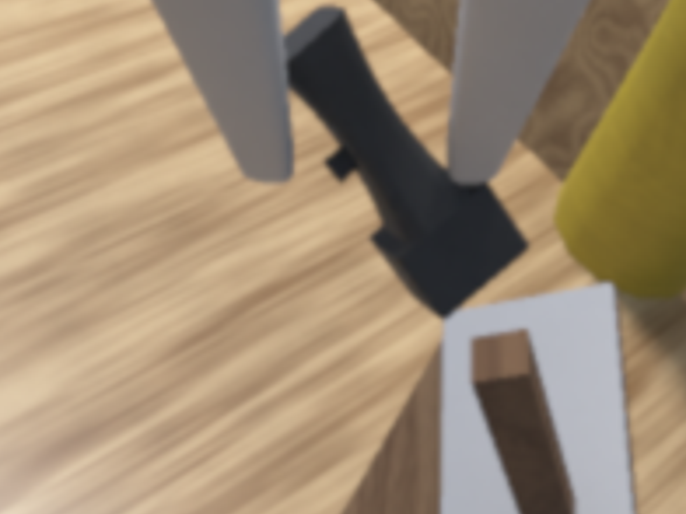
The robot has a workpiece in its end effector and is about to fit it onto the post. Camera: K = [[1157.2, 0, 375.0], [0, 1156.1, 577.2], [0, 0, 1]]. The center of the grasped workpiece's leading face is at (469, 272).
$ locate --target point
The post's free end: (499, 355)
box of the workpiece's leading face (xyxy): [410, 226, 533, 322]
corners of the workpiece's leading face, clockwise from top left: (410, 296), (493, 226), (533, 246), (443, 322)
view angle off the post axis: 42°
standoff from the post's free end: 19.7 mm
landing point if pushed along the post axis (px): (500, 367)
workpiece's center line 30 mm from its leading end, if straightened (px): (408, 83)
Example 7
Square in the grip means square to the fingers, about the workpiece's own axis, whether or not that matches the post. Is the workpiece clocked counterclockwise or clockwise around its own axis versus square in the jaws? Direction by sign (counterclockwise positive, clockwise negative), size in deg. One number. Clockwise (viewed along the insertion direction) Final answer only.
+19
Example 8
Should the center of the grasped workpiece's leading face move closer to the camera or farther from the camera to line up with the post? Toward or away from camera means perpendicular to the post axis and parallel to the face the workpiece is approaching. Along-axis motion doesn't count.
farther
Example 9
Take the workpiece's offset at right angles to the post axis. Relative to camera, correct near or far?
Far
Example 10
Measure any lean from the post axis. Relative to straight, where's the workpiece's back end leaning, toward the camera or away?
It's leaning away from the camera.
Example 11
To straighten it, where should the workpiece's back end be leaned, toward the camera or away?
It should be leaned toward the camera.
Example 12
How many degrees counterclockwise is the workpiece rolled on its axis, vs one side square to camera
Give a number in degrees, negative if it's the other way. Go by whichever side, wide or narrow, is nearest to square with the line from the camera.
+8
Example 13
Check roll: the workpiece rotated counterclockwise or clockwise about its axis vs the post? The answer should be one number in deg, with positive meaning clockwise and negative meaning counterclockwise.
-31
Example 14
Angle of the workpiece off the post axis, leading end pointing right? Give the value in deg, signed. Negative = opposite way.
+16
